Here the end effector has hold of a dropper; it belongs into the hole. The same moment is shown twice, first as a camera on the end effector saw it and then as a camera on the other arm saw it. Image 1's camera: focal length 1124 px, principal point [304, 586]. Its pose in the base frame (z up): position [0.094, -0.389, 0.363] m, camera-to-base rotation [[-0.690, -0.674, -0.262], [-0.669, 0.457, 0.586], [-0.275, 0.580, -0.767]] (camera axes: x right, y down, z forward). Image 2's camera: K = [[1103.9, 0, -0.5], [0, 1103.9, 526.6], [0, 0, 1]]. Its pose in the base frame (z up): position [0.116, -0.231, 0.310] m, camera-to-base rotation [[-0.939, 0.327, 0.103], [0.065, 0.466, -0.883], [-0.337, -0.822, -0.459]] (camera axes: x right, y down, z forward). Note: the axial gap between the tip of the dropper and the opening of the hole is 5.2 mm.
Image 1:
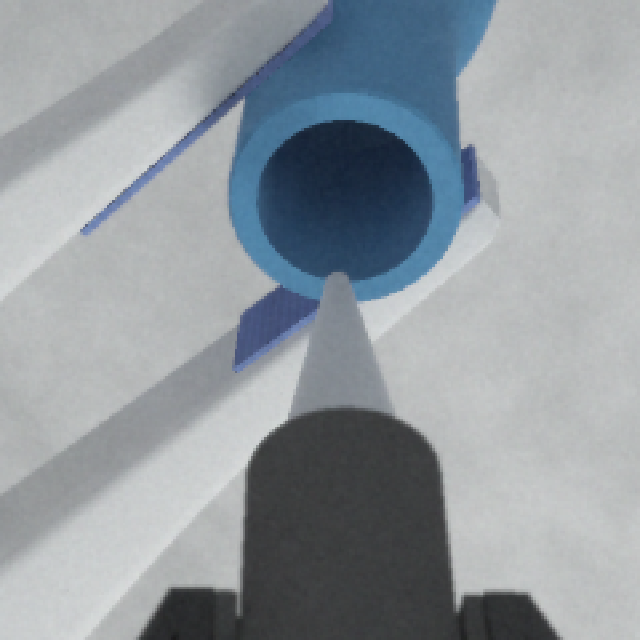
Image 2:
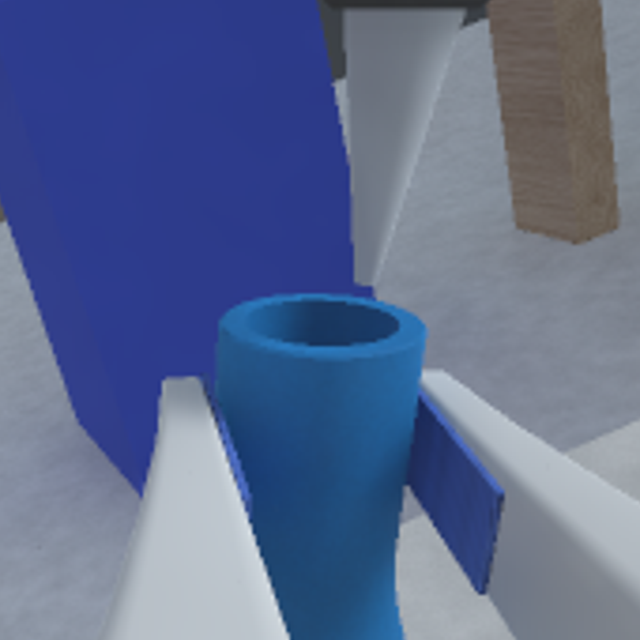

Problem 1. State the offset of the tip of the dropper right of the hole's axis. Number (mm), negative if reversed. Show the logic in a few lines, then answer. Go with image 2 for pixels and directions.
Leading end at [365, 283], hole at [320, 321]
Gap along the axis ≈ 5.2 mm
Pushed straight in, it lands at [360, 330]
Its miss has a component of 40.0 px right
Scale that way ≈ 9.62 px/mm
Offset = 40.0 / 9.62 = 4.2 mm
Final answer: 4.2

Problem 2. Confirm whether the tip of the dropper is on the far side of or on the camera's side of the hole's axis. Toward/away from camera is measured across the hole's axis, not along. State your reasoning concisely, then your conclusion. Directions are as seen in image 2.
Image 2: leading end at [365, 283], hole at [320, 321]
Image 1: leading end at [337, 282], hole at [344, 205]
Let g be the gap along the axis, d the offset away from image 2's camera, and s the offset to the right in image 2
s ≈ 4.2 mm
In image 2 it looks 4.2 mm out along the axis: 0.95 g + 0.3 d - 0.01 s = 4.2
In image 1 it looks -0.2 mm across the axis (right is positive): 0.87 d + 0.49 s = -0.2
Solving: g = 5.3 mm, d = -2.6 mm
Final answer: Camera's side

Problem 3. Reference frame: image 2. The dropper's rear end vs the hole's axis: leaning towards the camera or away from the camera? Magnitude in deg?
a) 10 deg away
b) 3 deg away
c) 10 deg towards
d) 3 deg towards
b

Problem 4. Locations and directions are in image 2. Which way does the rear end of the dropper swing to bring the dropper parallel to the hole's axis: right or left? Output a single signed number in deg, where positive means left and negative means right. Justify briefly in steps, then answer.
Leading end at [365, 283]
20 mm back along its center line: [394, 77]
If it were straight, that would be at [388, 78]
The difference has a component of 6.3 px right
At about 10.93 px/mm, that's 6.3 / 10.93 = 0.6 mm
Its rear end leans asin(0.6 / 20) = 2° that way, so its leading end points left
Final answer: 2
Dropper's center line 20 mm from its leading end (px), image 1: [341, 423]
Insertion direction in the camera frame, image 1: [0.06, -0.75, 0.66]
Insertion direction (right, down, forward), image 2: [0.05, 0.88, 0.47]
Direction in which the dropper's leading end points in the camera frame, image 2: [0.00, 0.90, 0.44]
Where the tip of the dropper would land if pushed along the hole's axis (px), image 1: [339, 251]

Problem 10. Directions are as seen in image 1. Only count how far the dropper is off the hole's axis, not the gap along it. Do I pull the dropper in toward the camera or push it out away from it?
Pull it in toward the camera, 4.9 mm.

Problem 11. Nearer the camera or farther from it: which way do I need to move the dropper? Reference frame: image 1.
Nearer the camera.
